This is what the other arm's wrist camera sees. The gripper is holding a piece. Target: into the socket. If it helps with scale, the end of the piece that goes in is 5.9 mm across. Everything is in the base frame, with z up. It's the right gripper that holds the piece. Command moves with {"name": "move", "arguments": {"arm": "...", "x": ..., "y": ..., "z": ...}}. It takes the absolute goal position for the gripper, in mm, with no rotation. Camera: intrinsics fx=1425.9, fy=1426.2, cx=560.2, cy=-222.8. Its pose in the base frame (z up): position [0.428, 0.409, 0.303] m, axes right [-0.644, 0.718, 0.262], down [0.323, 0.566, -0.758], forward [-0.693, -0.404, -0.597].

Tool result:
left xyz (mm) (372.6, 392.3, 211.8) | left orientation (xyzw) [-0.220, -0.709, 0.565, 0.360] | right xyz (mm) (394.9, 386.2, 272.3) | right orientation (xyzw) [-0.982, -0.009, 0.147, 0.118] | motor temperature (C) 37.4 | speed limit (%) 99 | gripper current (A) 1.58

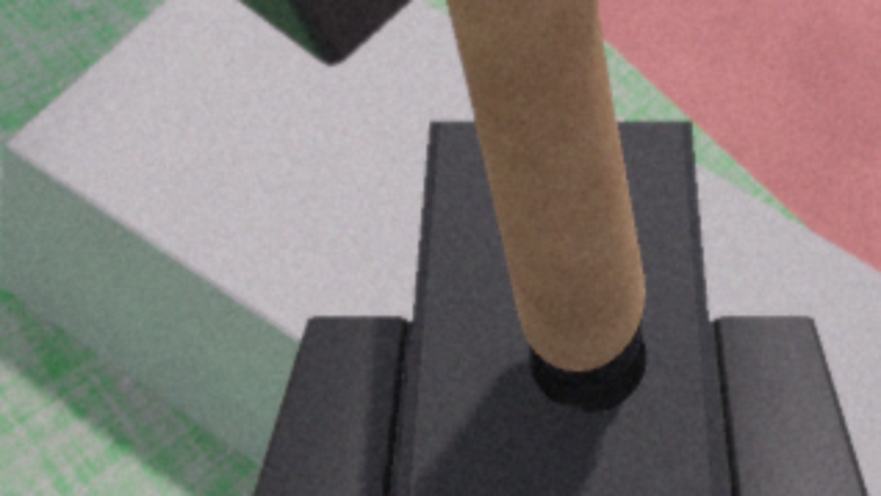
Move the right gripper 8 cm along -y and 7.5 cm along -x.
{"name": "move", "arguments": {"arm": "right", "x": 319.9, "y": 306.2, "z": 272.3}}

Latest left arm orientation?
[-0.220, -0.709, 0.565, 0.360]
